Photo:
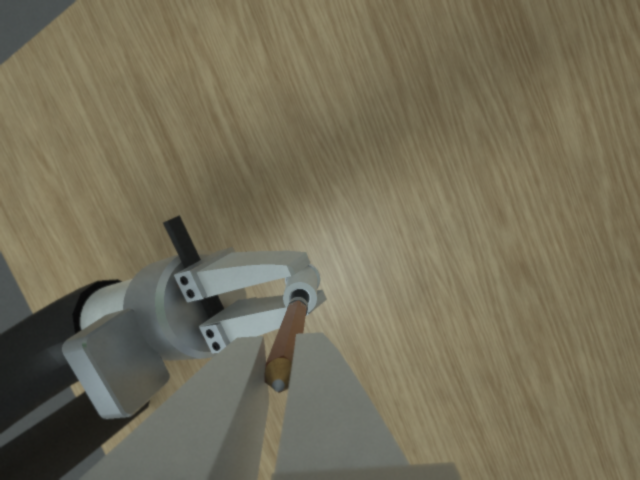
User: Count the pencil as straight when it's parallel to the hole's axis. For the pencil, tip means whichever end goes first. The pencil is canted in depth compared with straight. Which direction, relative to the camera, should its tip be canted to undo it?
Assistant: Toward the camera
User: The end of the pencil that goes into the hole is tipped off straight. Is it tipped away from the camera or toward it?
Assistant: away
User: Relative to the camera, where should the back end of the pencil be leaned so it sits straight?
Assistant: Away from the camera
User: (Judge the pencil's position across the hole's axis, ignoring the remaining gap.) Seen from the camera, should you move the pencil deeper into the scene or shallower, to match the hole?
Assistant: Deeper
